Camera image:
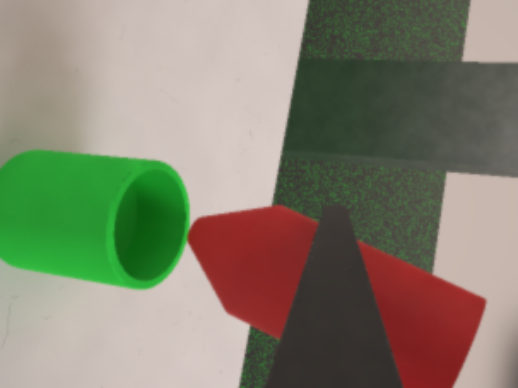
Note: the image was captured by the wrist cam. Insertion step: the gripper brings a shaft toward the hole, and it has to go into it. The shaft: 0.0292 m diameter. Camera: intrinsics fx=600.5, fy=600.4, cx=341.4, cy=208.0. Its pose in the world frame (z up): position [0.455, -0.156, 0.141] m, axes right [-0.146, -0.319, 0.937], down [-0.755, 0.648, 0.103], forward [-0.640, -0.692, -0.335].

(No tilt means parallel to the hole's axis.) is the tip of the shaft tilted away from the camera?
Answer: no

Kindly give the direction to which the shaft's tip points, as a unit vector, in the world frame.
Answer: [0.31, -0.11, -0.94]

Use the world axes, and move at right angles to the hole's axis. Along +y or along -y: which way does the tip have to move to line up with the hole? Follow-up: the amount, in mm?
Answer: 3.5 mm -y

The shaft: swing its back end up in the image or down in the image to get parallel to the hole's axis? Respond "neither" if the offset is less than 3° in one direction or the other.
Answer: up

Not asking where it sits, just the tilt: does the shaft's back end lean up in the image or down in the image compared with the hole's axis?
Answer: down

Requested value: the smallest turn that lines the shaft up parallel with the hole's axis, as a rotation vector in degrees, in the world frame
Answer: [6, 18, 0]

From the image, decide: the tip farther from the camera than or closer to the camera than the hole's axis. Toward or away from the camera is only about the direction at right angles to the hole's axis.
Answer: closer

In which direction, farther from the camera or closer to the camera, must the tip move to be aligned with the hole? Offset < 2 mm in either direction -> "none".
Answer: farther

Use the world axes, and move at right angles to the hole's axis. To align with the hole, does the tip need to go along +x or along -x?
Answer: -x

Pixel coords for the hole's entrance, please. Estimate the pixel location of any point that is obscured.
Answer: [153, 225]

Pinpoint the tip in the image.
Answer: [195, 230]

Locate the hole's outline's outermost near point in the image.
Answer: [115, 220]

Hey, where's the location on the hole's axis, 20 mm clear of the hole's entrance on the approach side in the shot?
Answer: [217, 234]

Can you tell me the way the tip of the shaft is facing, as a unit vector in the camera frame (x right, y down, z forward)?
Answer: [-0.90, -0.40, 0.19]

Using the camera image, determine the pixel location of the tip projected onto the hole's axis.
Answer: [206, 232]

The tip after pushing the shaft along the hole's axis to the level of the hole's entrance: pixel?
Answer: [140, 222]

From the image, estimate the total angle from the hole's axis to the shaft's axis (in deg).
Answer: 19
